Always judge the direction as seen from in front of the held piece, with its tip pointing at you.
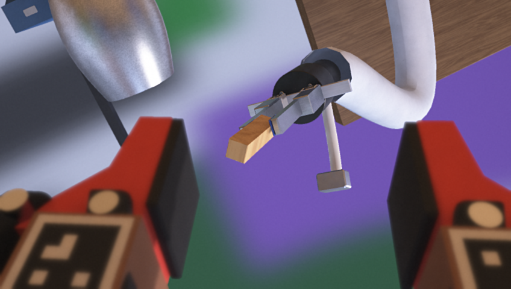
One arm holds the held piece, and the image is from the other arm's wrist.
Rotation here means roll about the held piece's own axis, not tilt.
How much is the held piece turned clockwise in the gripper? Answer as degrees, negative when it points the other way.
+31.9

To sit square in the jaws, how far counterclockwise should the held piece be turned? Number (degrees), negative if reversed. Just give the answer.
+31.9
